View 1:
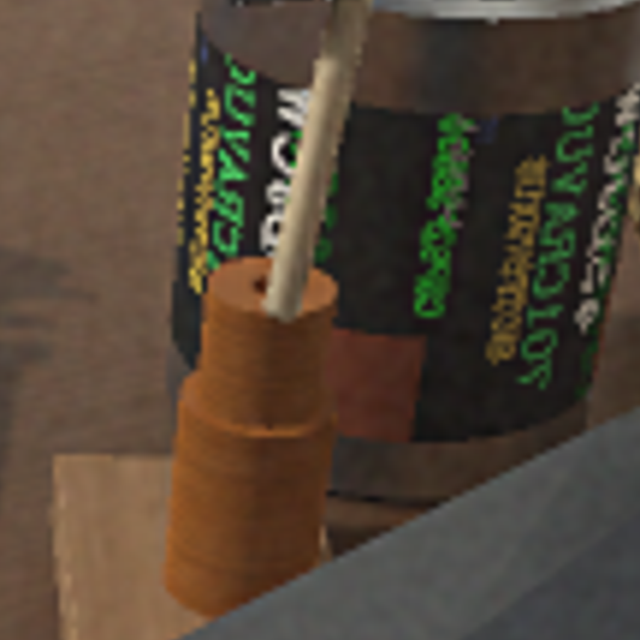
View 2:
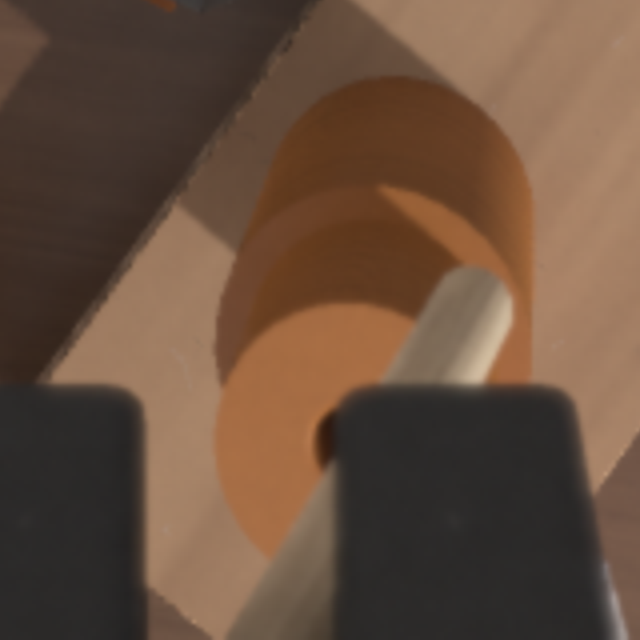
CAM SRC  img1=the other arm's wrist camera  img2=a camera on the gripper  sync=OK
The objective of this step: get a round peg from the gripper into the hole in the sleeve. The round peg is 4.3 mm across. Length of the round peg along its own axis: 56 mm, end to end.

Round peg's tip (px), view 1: (280, 314)
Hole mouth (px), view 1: (271, 285)
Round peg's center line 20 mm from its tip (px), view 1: (318, 148)
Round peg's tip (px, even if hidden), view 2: (475, 303)
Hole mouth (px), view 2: (352, 448)
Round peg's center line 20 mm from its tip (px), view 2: (397, 444)
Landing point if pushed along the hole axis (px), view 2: (476, 292)
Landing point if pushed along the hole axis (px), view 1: (279, 327)
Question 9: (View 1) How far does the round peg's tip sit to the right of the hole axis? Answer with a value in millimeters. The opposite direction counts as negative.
1
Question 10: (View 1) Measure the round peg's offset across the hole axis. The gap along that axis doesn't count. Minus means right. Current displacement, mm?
-1 mm
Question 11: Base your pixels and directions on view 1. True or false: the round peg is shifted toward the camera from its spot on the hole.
True
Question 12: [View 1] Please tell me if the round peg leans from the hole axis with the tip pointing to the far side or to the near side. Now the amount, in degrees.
6.5° to the near side
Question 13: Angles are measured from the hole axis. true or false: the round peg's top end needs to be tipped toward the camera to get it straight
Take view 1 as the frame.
true
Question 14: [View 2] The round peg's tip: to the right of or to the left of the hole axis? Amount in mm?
5 mm right
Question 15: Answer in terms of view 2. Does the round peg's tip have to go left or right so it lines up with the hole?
Left
